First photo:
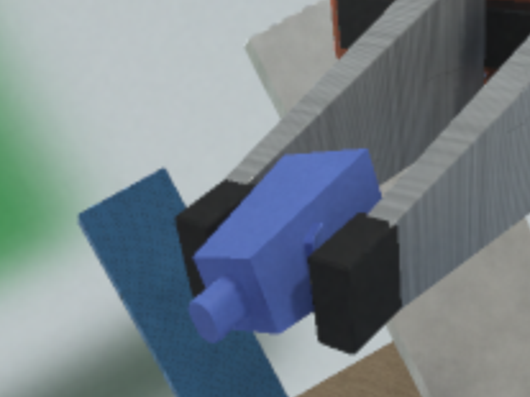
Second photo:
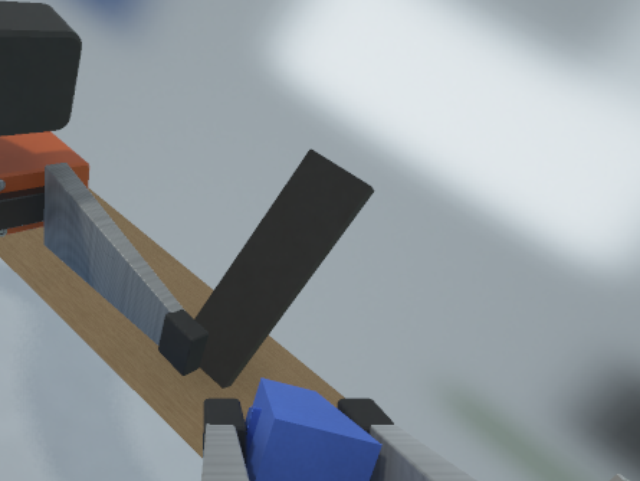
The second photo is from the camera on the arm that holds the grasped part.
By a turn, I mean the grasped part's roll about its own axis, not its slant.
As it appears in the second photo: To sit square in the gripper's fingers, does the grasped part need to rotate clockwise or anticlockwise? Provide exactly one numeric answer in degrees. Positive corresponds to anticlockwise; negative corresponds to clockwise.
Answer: +15
